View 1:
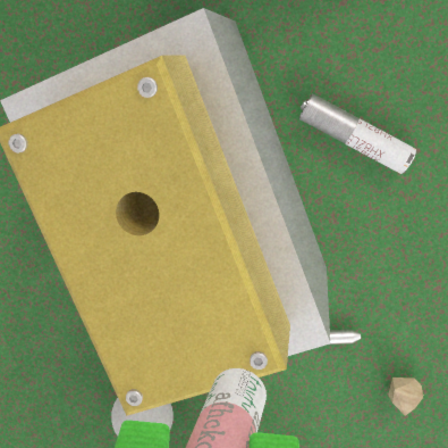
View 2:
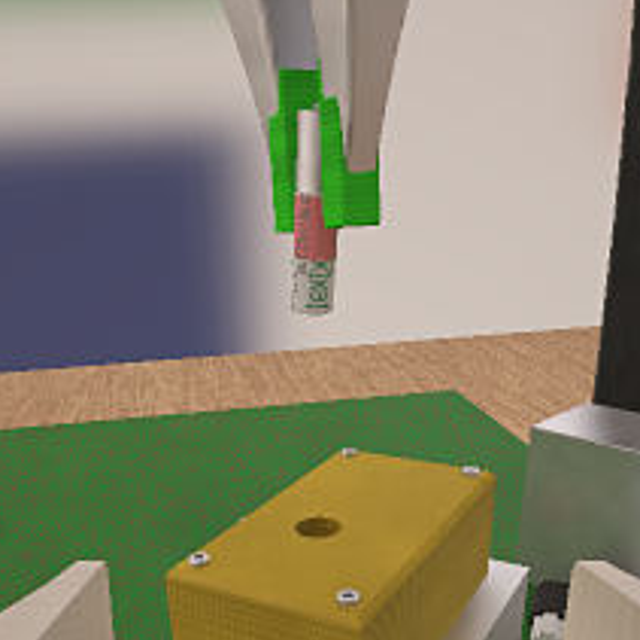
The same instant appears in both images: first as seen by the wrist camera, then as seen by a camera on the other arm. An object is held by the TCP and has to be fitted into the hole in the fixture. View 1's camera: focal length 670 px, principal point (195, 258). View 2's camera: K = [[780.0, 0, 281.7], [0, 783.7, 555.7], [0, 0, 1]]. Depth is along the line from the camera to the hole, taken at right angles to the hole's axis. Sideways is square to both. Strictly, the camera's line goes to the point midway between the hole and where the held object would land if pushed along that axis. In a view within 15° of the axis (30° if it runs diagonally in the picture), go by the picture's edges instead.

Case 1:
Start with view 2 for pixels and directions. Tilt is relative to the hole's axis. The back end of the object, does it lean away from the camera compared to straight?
No
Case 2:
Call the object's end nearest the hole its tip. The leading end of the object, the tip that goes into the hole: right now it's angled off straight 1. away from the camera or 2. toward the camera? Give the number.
1
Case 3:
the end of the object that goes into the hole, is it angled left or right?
left
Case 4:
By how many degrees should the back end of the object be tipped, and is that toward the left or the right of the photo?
4°, toward the left.
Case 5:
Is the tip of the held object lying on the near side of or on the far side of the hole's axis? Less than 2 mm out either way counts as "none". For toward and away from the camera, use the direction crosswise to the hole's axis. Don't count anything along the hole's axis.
far side
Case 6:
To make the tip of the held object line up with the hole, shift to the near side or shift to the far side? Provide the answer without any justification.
near side
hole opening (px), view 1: (137, 214)
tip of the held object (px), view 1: (239, 391)
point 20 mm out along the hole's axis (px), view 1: (114, 234)
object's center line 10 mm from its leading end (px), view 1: (229, 419)
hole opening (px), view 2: (318, 527)
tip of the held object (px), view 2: (312, 310)
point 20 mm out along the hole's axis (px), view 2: (316, 445)
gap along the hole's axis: 42.0 mm
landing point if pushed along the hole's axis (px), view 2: (316, 466)
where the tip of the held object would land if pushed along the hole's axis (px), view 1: (257, 312)
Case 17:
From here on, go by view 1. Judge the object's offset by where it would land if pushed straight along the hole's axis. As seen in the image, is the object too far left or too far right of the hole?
Too far right
